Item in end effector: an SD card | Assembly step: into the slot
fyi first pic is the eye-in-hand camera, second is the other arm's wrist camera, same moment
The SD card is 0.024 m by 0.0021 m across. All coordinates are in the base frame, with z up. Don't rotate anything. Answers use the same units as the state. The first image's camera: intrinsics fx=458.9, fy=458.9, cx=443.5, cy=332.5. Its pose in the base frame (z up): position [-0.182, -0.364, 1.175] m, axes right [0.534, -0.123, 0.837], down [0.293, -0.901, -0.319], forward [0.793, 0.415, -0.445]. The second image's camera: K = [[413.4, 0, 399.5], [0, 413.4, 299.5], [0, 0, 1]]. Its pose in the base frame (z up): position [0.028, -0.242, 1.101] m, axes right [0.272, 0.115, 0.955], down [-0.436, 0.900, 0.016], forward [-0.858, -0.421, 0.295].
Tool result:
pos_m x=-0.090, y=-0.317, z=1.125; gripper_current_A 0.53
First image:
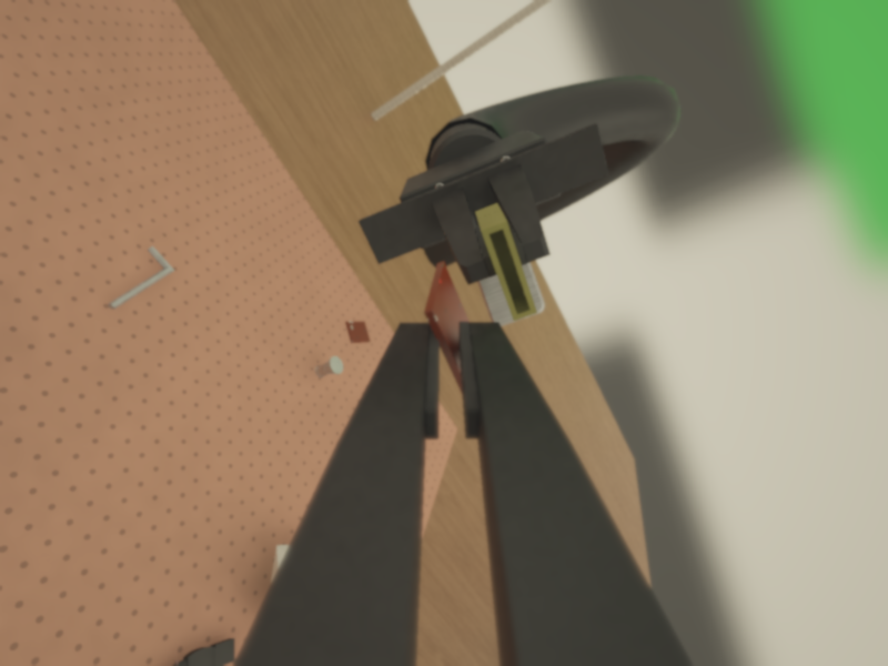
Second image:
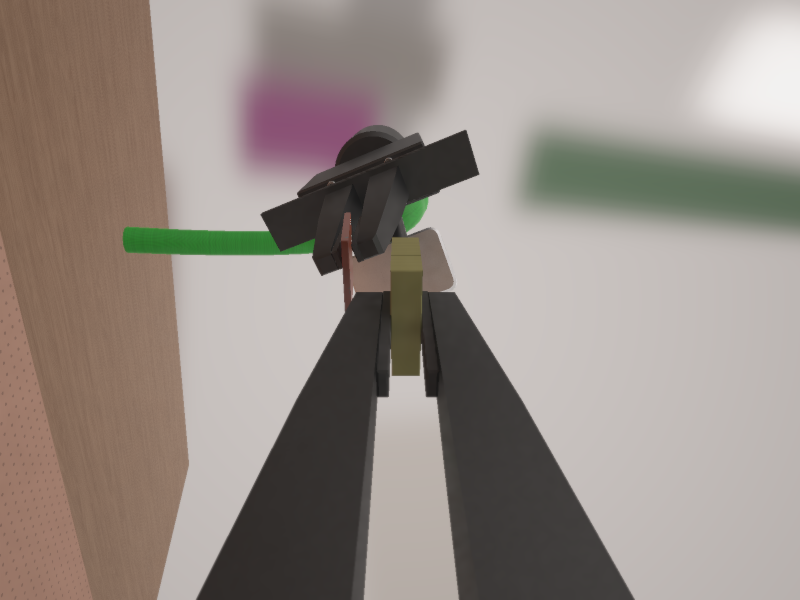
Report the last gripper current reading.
0.53 A
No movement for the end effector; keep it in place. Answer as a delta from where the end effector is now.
x=0.000, y=0.000, z=0.000
